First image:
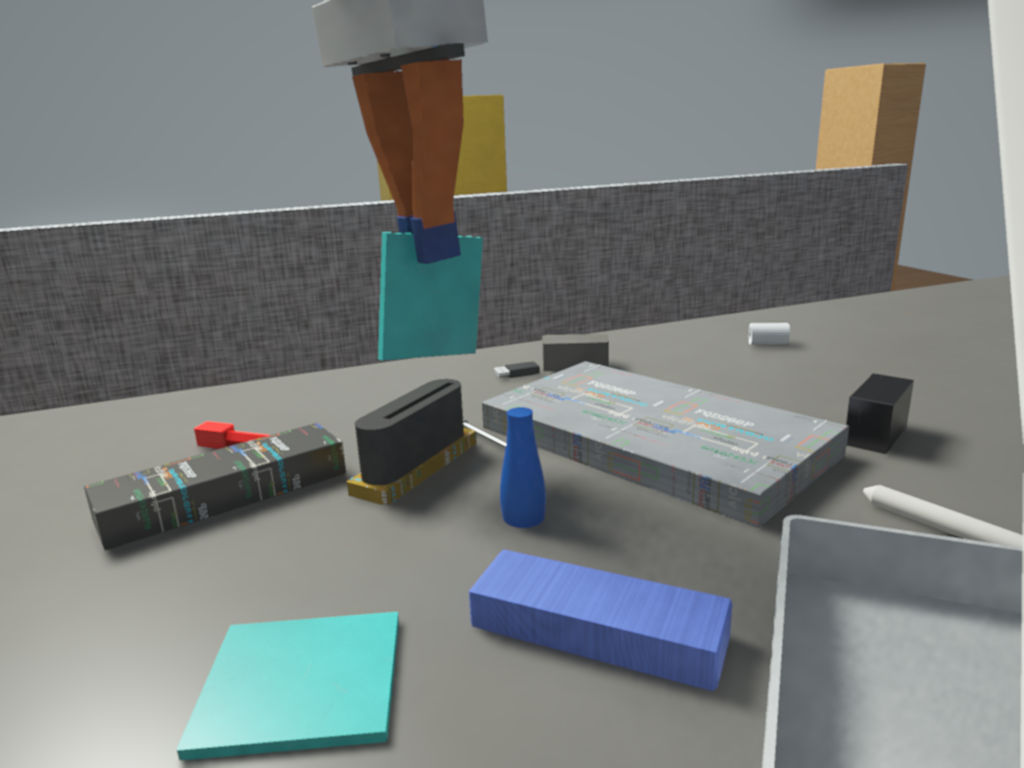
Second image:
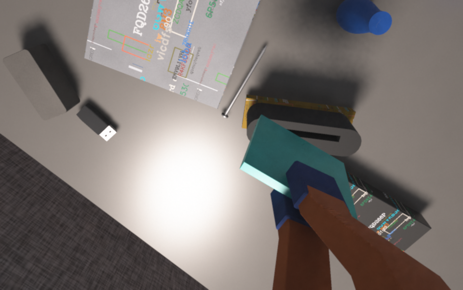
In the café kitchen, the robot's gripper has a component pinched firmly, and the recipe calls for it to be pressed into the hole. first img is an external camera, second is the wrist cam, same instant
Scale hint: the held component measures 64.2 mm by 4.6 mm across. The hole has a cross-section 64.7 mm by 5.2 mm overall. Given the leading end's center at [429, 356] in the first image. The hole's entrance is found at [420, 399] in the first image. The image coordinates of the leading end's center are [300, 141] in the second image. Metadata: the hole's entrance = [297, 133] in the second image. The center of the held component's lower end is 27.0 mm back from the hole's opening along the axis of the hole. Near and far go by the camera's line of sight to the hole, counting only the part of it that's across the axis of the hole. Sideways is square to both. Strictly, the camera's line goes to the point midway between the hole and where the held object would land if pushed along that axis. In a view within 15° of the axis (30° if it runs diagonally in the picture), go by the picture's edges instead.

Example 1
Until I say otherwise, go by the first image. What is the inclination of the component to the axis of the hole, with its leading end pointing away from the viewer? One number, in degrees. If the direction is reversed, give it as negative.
-6

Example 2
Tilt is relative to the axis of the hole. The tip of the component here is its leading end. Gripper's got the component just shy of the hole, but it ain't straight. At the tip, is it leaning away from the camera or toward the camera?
Toward

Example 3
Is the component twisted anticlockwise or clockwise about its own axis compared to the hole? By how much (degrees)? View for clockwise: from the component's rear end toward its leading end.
21° clockwise

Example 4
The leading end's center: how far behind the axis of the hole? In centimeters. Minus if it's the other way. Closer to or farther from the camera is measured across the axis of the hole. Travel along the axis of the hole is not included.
-0.18

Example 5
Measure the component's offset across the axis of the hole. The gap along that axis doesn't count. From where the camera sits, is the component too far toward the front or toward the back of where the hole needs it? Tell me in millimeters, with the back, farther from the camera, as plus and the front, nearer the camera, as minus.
-1.8 mm

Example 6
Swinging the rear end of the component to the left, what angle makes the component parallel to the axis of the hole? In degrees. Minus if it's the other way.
7

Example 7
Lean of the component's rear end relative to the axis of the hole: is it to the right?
yes
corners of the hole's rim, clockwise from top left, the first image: [382, 417], [447, 382], [454, 383], [389, 419]
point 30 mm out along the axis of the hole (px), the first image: [416, 351]
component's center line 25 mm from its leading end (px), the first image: [431, 313]
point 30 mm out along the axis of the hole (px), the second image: [303, 152]
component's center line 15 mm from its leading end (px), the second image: [300, 150]
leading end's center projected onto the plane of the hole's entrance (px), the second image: [295, 125]
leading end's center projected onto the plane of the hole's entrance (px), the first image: [432, 399]

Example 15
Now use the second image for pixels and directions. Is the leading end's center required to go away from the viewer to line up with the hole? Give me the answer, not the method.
yes
